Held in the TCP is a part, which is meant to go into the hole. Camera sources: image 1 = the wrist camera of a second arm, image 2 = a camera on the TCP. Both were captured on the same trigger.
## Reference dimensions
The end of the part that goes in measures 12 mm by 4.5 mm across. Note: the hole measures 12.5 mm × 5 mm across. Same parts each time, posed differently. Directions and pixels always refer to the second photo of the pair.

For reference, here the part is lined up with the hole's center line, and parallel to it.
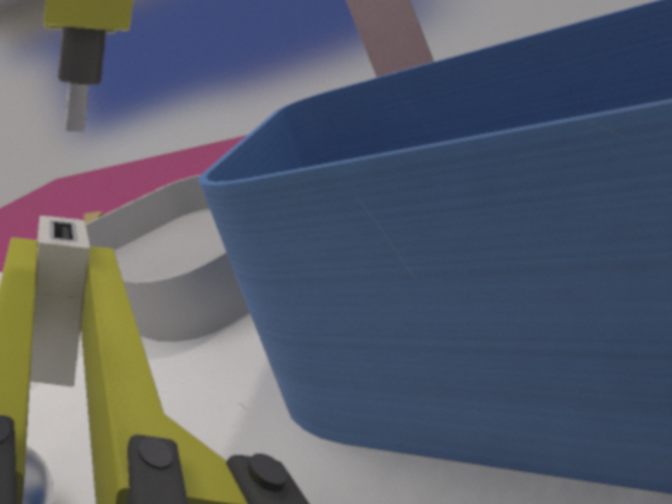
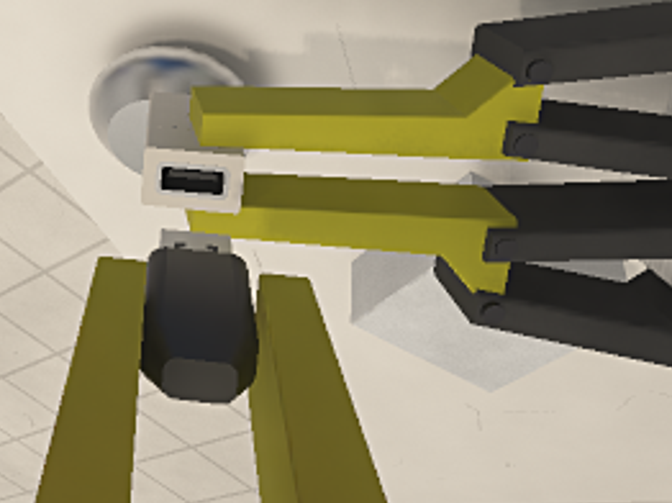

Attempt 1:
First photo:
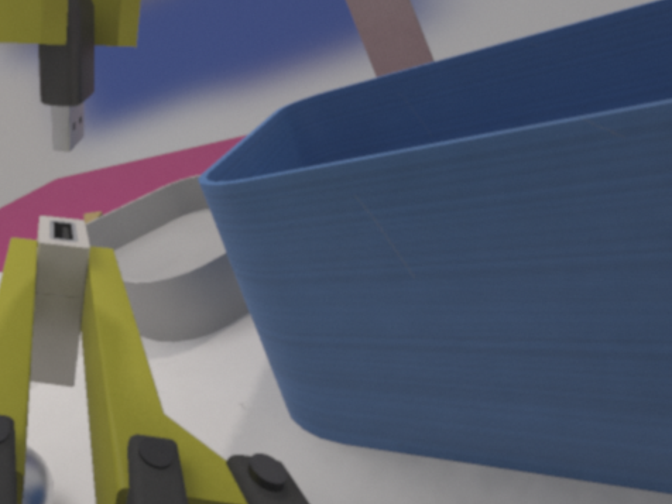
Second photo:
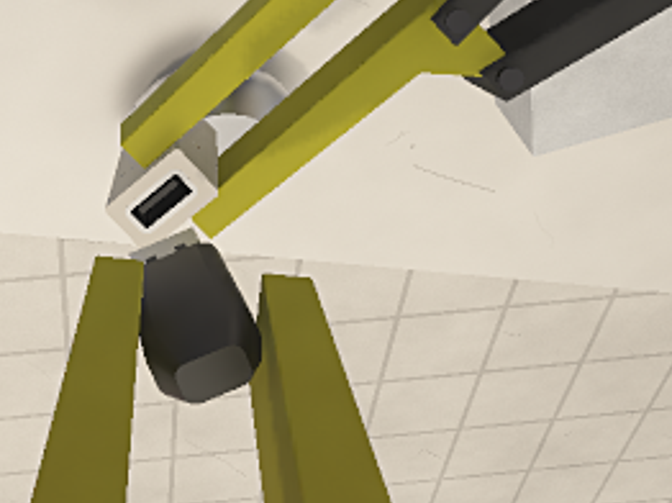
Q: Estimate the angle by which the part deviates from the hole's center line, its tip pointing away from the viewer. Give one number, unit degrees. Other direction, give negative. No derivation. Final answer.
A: +3

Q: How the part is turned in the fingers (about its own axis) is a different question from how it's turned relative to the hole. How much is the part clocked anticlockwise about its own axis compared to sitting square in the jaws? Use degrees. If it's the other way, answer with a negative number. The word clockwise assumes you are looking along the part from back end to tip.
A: +27

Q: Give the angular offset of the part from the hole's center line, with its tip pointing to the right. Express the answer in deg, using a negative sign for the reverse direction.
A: -12
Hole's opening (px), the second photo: x=161, y=201
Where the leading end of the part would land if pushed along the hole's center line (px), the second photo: x=170, y=198

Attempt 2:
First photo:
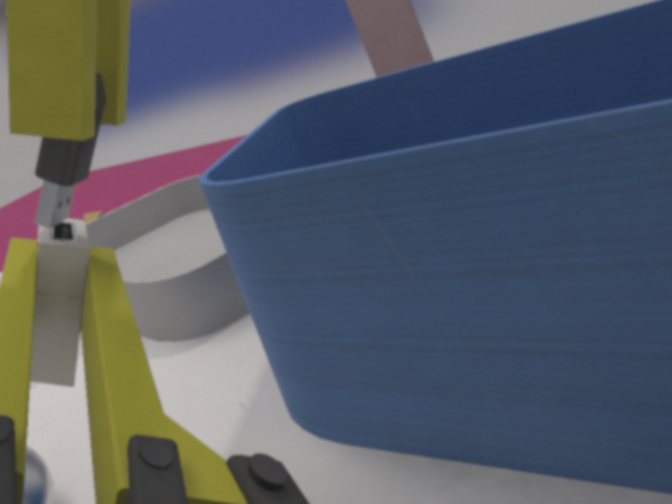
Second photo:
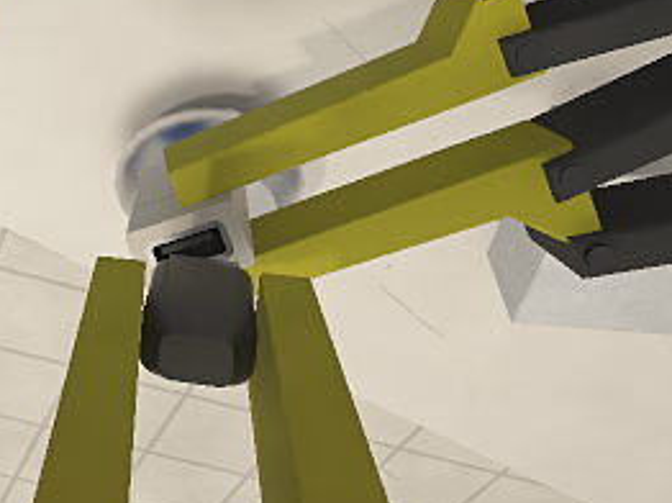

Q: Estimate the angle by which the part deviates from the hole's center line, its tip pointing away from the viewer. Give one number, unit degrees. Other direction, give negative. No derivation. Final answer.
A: +7

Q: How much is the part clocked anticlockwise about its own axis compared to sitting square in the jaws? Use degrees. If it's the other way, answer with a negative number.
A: 0

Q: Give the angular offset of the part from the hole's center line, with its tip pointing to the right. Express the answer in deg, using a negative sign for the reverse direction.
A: +1
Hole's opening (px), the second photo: x=189, y=249
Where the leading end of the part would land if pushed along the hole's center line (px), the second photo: x=203, y=263

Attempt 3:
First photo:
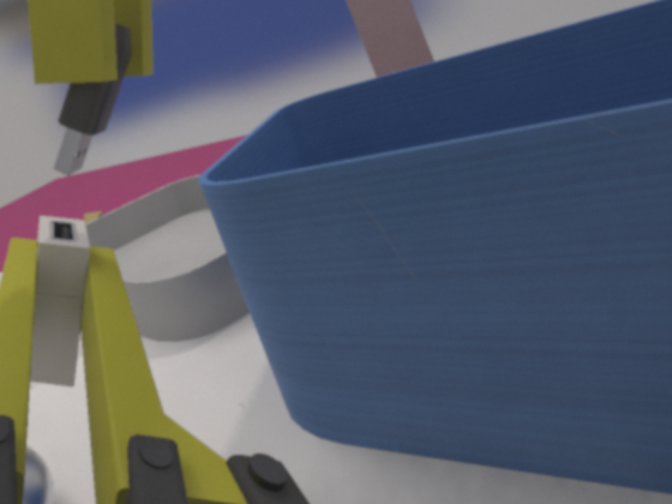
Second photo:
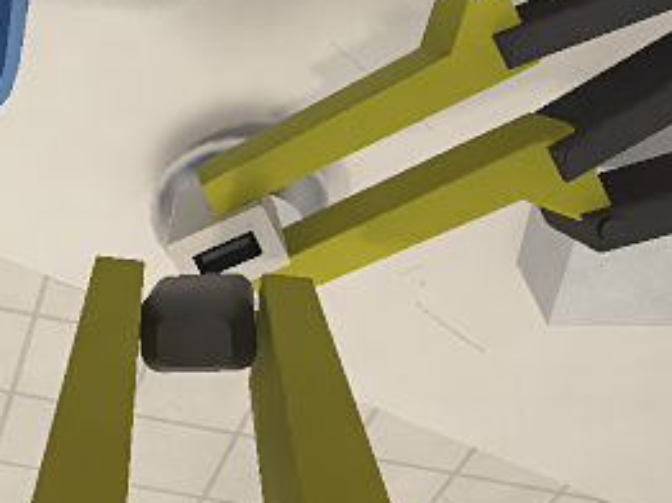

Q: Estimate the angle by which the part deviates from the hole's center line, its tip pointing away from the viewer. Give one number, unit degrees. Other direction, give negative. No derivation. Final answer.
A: +12

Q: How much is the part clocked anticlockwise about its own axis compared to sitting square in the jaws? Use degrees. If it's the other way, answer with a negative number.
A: +9

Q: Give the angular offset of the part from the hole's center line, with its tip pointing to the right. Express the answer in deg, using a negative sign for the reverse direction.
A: +2
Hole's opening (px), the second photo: x=227, y=255
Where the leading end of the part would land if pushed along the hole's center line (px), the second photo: x=208, y=264
